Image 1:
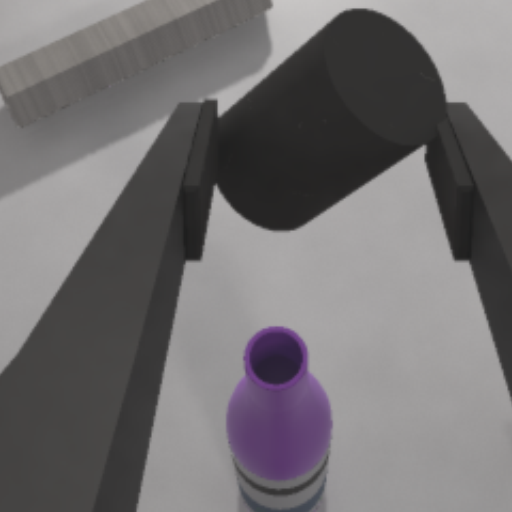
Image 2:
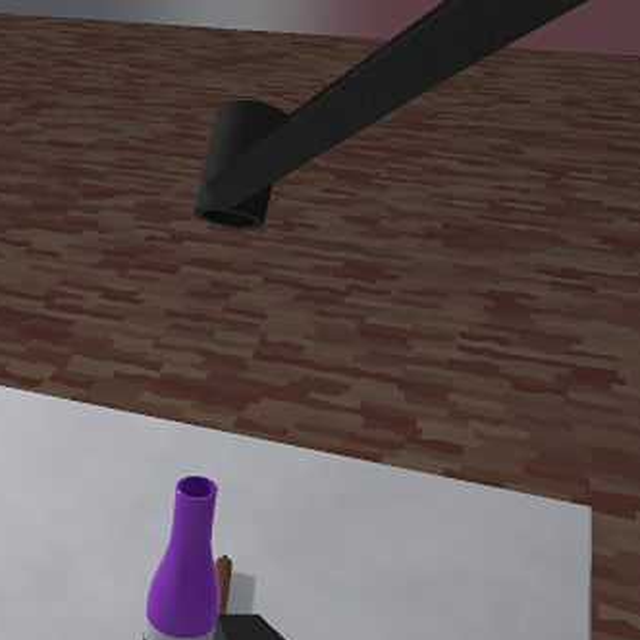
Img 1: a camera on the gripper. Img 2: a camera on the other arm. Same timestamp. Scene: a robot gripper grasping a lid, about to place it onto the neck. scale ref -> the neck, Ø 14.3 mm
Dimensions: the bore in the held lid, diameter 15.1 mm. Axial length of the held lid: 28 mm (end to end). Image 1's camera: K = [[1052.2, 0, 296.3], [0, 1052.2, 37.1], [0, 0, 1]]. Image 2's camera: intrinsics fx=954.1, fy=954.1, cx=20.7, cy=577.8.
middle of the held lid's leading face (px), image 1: x=265, y=167
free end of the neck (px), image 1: x=276, y=357
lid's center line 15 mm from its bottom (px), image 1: x=325, y=121
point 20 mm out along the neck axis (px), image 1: x=274, y=328
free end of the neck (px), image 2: x=196, y=487
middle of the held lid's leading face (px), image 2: x=228, y=218
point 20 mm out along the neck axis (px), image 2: x=202, y=438
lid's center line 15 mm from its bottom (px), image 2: x=241, y=163
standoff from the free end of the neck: 93.8 mm
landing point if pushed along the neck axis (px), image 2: x=197, y=487
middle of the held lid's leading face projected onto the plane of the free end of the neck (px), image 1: x=275, y=358
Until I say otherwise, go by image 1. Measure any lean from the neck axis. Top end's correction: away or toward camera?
toward
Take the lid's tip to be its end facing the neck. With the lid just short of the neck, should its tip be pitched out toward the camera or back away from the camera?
Back away from the camera
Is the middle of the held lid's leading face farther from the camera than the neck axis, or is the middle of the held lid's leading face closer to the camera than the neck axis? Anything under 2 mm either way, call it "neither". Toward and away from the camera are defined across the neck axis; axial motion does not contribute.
neither
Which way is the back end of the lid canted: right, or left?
It's canted right.
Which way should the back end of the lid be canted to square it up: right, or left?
It should be canted left.
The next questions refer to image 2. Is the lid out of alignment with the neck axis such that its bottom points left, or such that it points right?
left
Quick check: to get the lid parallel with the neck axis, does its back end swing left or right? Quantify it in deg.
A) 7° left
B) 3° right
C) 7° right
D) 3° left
A
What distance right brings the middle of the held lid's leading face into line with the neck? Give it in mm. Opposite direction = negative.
-0.1
